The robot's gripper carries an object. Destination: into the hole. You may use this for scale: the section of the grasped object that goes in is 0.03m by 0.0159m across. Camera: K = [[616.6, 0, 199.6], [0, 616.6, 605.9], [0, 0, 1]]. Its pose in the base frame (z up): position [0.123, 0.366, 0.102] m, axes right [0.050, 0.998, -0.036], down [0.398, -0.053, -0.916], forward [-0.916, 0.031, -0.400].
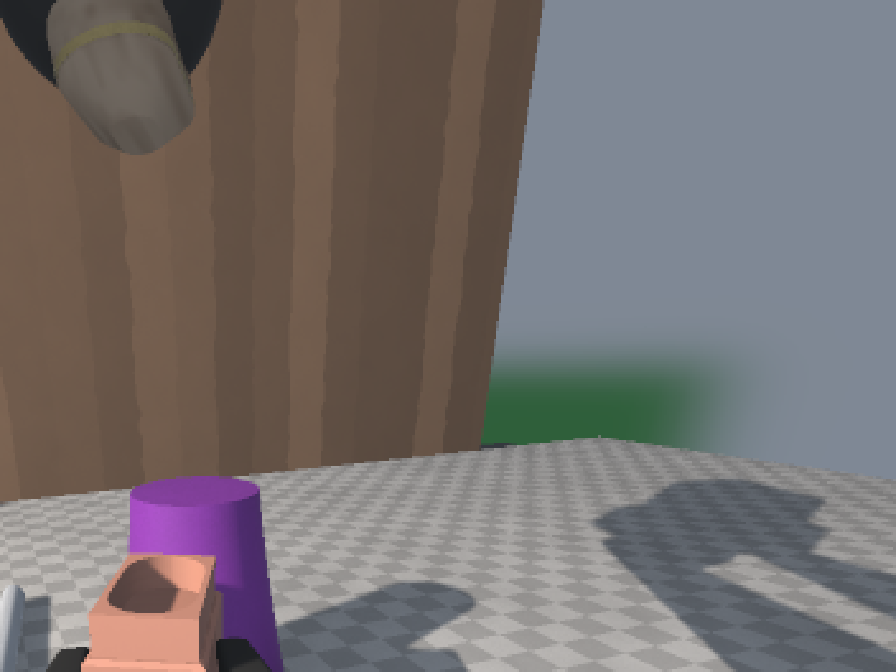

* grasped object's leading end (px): x=138, y=136
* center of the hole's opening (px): x=159, y=581
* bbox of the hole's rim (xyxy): [107, 556, 205, 613]
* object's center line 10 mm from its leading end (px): x=123, y=54
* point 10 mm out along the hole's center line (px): x=157, y=532
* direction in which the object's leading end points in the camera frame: [0.18, 0.95, 0.27]
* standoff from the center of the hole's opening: 70.5 mm
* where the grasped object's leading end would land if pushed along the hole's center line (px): x=154, y=589
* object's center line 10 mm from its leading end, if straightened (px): x=135, y=48
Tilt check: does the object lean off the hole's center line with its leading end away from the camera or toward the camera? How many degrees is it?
toward, 8.4 deg
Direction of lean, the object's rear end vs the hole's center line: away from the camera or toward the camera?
away
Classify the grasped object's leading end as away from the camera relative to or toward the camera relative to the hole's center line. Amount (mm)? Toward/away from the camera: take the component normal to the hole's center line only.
toward, 3.9 mm
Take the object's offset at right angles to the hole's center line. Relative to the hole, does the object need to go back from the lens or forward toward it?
Back from the lens, 3.9 mm.
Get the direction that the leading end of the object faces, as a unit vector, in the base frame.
[0.14, 0.14, -0.98]
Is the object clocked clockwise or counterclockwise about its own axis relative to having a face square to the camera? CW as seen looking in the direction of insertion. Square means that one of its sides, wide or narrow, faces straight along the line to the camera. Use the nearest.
clockwise
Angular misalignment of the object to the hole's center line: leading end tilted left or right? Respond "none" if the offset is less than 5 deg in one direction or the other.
right
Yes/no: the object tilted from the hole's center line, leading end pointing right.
yes
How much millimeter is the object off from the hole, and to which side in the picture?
0.9 mm to the left
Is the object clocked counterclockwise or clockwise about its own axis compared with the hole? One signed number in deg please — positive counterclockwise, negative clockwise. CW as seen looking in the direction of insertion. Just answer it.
-2.6
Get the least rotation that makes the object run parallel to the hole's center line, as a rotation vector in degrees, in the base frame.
[-10, 8, 0]
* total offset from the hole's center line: 4.0 mm
